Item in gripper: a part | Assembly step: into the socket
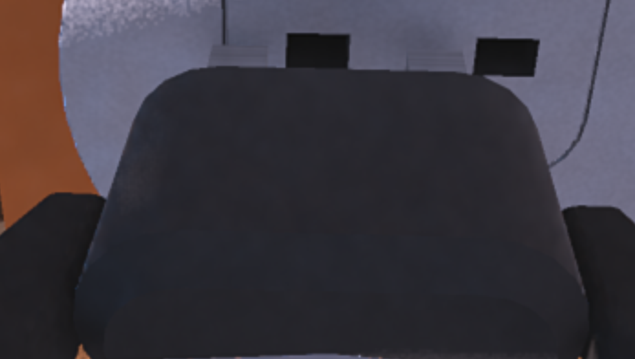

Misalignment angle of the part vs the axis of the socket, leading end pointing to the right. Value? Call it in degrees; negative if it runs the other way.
2

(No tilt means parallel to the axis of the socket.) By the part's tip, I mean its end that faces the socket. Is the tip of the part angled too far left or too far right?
Too far right

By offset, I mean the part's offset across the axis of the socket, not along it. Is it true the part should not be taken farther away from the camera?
No

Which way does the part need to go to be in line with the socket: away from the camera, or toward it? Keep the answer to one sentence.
It needs to go away from the camera.

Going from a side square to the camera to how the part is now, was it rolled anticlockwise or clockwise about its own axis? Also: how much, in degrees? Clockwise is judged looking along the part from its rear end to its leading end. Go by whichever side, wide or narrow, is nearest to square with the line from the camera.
0°

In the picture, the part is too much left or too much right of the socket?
Too much left

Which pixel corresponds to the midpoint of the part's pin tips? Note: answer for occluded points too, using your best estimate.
(337, 61)

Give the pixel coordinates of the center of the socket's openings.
(412, 55)

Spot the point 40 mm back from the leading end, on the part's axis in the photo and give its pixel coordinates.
(331, 303)

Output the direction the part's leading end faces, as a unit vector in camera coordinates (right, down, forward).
[0.01, -0.50, 0.87]

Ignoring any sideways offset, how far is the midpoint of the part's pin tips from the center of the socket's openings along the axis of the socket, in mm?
1.9 mm

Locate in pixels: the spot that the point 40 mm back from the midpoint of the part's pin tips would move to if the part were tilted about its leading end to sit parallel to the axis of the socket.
(350, 301)

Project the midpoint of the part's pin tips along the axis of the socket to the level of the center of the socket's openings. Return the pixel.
(336, 53)
